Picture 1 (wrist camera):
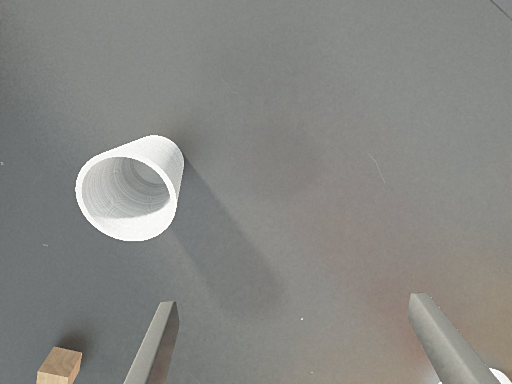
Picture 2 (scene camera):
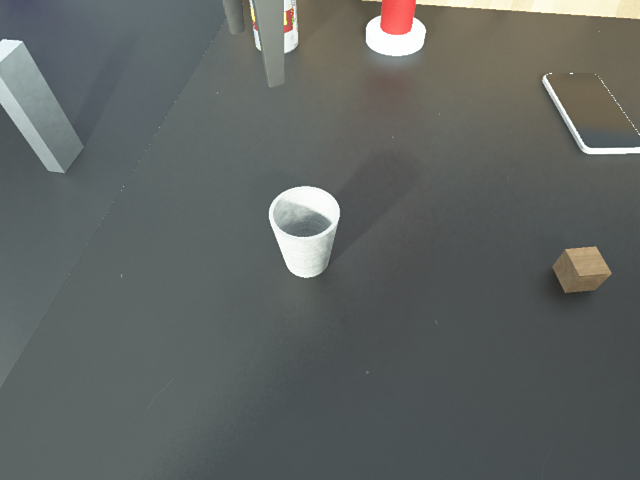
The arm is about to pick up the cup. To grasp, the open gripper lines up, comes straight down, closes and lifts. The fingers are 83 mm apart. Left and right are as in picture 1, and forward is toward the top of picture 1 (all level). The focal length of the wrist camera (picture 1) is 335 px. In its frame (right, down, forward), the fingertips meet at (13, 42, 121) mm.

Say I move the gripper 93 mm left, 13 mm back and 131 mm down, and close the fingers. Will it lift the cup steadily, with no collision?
Yes.
